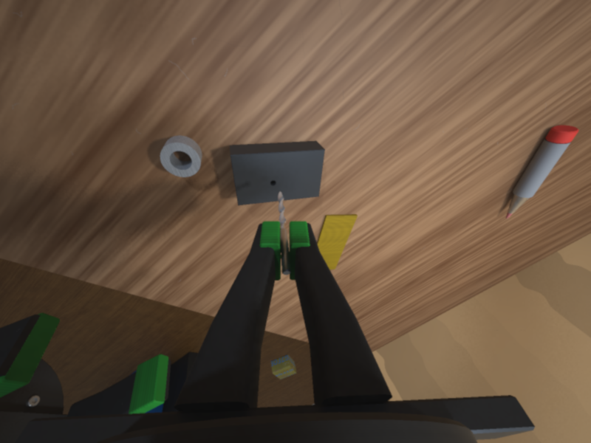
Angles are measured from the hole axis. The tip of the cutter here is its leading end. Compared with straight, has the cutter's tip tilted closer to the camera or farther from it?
Closer to the camera.
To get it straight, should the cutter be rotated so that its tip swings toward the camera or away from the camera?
Away from the camera
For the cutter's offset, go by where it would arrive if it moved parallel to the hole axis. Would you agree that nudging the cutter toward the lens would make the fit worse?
Yes
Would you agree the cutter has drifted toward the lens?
Yes
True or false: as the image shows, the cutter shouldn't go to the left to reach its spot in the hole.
False
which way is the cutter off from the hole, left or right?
right
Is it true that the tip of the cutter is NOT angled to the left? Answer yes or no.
yes
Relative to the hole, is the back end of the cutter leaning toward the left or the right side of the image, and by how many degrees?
Toward the left side, 10 degrees
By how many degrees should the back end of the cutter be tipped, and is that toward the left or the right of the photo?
10°, toward the right.
